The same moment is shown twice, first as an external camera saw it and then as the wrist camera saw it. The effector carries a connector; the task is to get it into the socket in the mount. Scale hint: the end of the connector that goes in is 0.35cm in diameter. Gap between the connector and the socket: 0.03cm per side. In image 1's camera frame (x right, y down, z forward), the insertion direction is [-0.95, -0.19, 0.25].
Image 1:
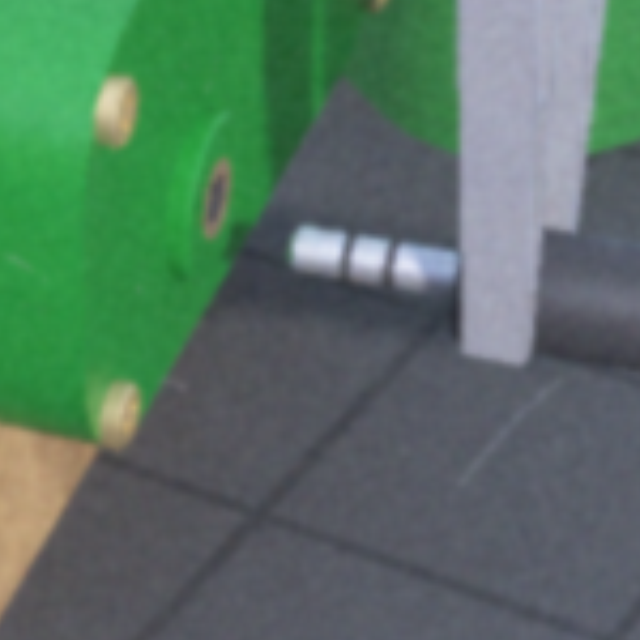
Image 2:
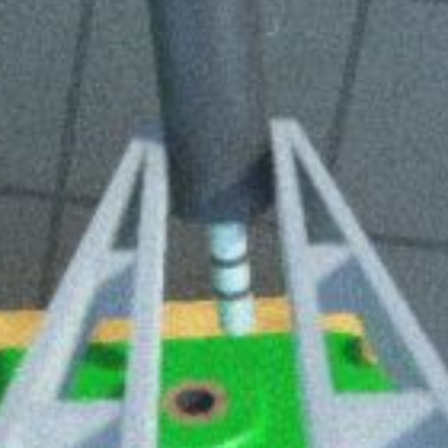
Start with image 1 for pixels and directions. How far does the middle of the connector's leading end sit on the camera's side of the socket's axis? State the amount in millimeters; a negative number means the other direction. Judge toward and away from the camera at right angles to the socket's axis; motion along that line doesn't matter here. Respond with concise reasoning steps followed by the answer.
Image 1: tip at [292, 247], socket at [216, 198]
Image 2: tip at [237, 329], socket at [194, 401]
Let g be the gap along the axis, d the offset away from image 1's camera, and s the offset downward in image 1
s ≈ 2.6 mm
In image 1 it looks 6.6 mm out along the axis: 0.97 g + 0.26 d = 6.6
In image 2 it looks 4.4 mm across the axis (right is positive): -0.82 d + 0.57 s = 4.4
Solving: g = 7.8 mm, d = -3.6 mm
Answer: 3.6

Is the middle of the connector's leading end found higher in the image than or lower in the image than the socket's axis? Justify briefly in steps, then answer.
Tip at [292, 247], socket at [216, 198]
Gap along the axis ≈ 7.8 mm
Pushed straight in, it lands at [198, 228]
Its miss has a component of 33.0 px down in the image
Scale that way ≈ 12.47 px/mm
Offset = 33.0 / 12.47 = 2.6 mm
Answer: Lower

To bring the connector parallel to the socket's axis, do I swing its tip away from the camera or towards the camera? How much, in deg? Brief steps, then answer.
If it were straight, the connector would be seen about 76° from end-on
It's seen about 79° from end-on
Its tail end leans 79 - 76 = 3° away from the camera, so its tip points towards the camera
Answer: Away, 3 deg
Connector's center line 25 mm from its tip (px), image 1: [601, 301]
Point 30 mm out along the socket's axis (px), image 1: [577, 268]
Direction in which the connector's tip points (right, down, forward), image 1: [-0.97, -0.17, 0.19]
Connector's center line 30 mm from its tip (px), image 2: [206, 40]
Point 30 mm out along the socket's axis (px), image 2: [181, 123]
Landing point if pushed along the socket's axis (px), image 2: [239, 398]
